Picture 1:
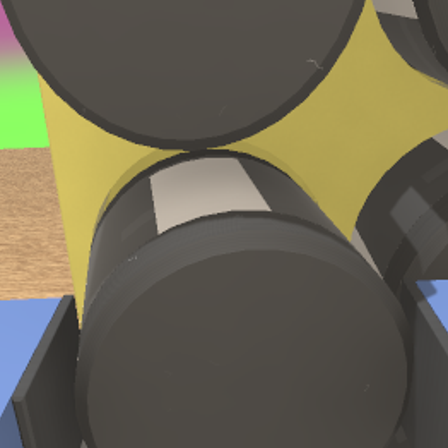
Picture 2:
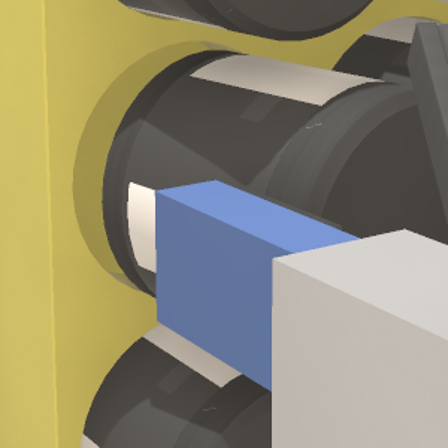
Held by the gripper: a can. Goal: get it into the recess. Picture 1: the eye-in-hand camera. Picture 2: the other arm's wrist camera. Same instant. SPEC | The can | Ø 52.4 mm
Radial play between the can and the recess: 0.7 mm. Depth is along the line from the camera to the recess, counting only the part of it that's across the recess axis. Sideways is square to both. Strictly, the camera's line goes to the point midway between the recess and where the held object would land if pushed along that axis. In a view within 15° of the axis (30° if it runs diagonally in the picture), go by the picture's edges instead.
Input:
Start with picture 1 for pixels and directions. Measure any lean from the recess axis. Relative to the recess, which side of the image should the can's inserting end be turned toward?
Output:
Right
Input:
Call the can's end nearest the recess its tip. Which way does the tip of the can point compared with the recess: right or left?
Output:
Left
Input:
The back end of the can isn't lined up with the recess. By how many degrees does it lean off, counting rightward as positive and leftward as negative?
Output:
+8°
